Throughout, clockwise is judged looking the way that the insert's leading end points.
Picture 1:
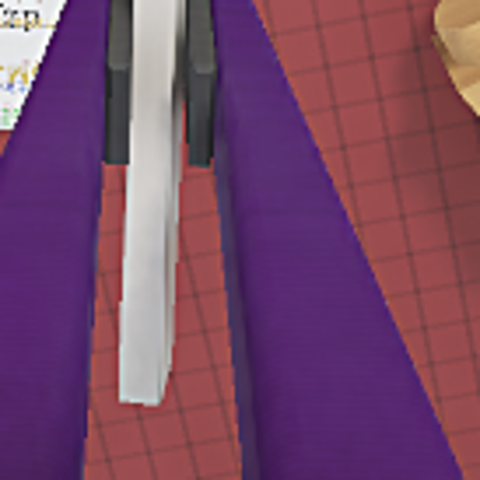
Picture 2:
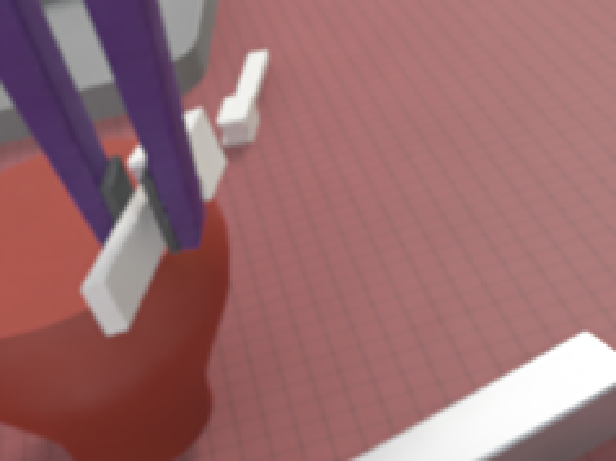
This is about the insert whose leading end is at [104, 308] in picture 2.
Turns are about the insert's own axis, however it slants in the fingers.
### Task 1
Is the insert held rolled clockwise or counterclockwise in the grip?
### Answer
Clockwise
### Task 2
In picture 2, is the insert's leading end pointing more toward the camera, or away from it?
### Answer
Toward
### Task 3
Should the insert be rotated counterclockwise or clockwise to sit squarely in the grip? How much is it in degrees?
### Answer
Counterclockwise, 9.1°
